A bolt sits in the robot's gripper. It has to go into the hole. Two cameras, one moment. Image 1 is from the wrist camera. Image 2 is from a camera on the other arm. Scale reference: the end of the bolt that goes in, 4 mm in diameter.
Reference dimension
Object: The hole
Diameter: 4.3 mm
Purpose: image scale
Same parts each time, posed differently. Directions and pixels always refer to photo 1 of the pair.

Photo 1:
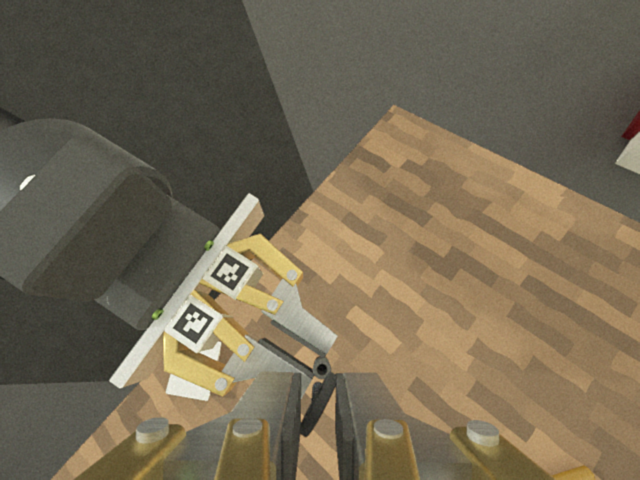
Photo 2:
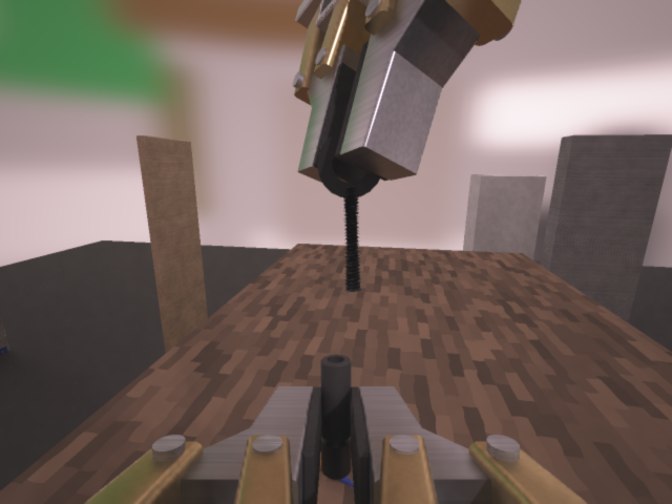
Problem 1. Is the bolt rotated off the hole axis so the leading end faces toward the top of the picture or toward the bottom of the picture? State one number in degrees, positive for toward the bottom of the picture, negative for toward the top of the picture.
1
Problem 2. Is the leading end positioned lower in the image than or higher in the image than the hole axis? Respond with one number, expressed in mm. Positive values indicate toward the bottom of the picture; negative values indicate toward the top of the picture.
4
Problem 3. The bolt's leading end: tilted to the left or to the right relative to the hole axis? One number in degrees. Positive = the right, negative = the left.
0
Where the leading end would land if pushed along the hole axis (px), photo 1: (318, 380)

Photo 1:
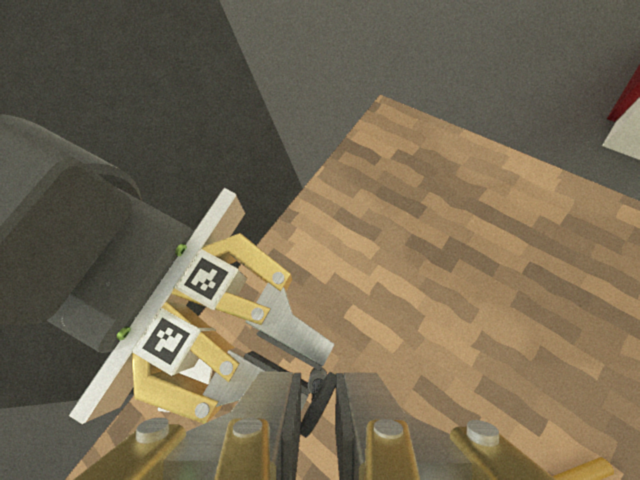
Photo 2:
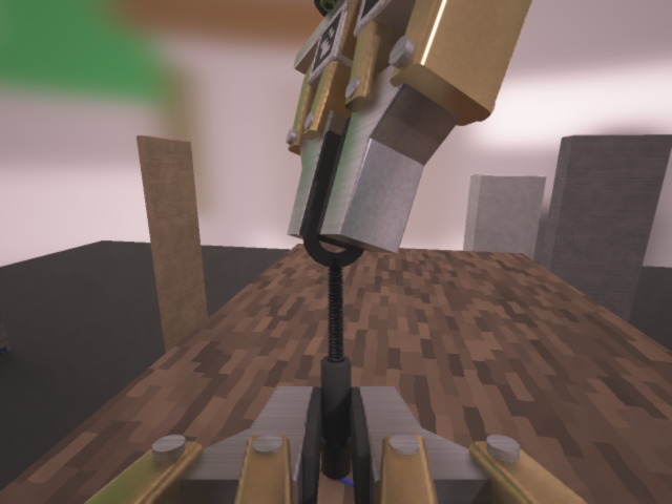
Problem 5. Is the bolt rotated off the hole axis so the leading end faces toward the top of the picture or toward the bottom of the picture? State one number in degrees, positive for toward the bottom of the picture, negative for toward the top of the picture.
0
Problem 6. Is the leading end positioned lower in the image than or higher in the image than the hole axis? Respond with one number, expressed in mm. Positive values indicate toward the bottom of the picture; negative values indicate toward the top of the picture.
0
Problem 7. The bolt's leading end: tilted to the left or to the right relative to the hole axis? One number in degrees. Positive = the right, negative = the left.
0
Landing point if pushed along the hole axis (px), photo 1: (318, 385)

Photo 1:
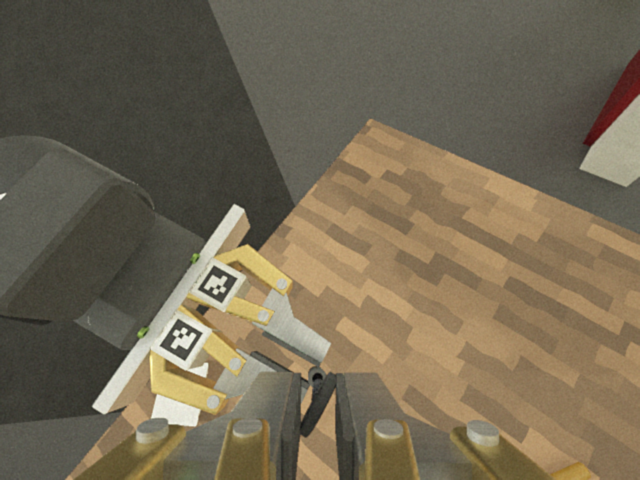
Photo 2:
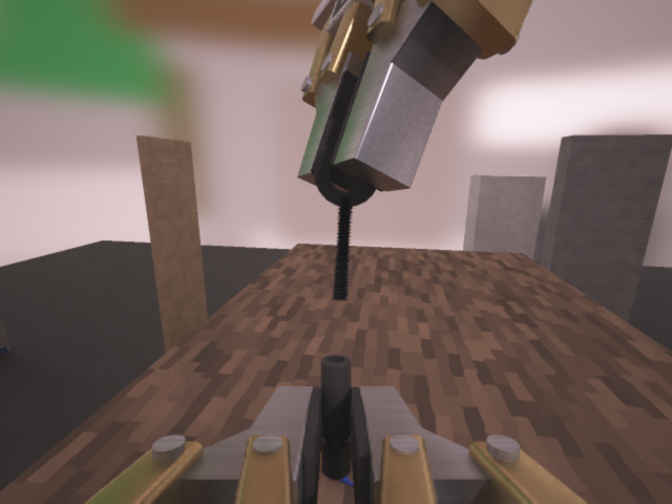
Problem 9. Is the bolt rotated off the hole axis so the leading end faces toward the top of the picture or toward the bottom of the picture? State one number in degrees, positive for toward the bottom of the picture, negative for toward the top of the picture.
-3
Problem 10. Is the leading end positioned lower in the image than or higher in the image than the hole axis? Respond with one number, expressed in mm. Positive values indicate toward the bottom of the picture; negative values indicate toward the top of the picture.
1
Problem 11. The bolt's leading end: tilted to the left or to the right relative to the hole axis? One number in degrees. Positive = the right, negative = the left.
2
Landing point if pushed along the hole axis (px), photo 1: (317, 381)

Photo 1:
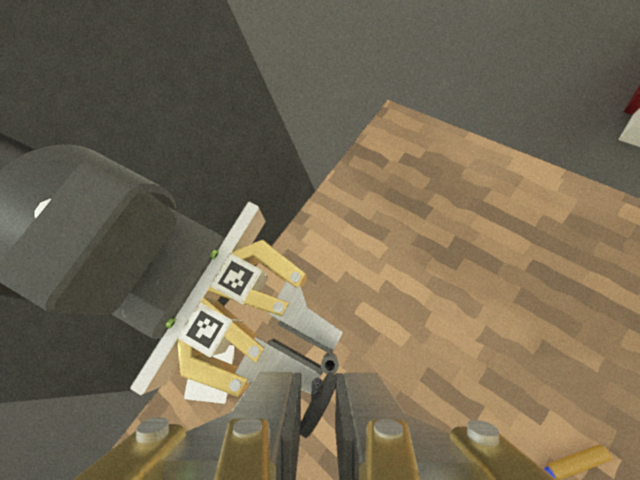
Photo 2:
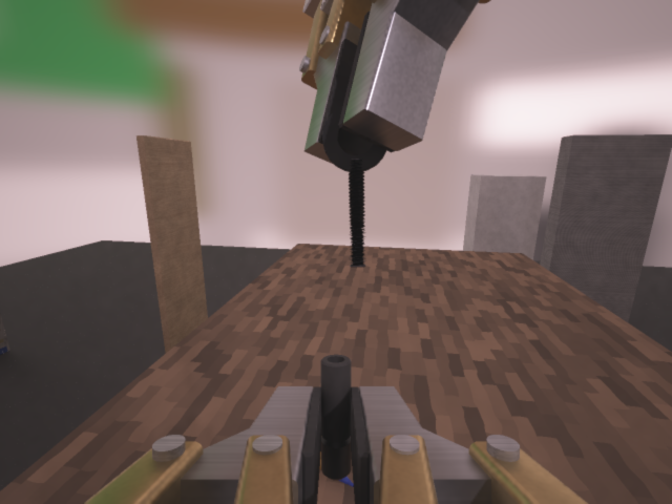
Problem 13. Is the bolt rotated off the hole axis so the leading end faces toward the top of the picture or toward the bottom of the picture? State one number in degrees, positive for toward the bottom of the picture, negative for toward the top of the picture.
-1
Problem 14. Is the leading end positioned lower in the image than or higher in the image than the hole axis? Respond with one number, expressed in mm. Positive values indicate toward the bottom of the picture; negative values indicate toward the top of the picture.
4
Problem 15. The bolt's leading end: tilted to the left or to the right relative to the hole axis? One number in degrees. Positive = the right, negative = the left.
-3
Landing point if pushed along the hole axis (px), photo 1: (319, 375)
